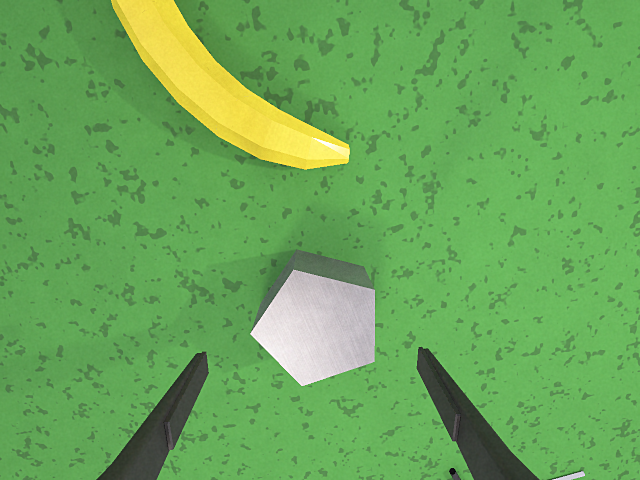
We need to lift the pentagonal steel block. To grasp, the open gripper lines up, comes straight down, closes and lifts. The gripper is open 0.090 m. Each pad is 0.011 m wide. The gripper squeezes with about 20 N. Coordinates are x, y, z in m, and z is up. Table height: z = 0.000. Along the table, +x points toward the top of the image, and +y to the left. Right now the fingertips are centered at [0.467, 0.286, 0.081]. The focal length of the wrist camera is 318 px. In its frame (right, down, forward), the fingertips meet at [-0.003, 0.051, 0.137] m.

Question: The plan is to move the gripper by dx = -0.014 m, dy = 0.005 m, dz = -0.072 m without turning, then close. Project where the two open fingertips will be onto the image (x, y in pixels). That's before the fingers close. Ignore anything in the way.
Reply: [237, 310] and [373, 307]

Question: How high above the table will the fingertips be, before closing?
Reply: 0.009 m

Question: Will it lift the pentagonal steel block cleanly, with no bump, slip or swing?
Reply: Yes
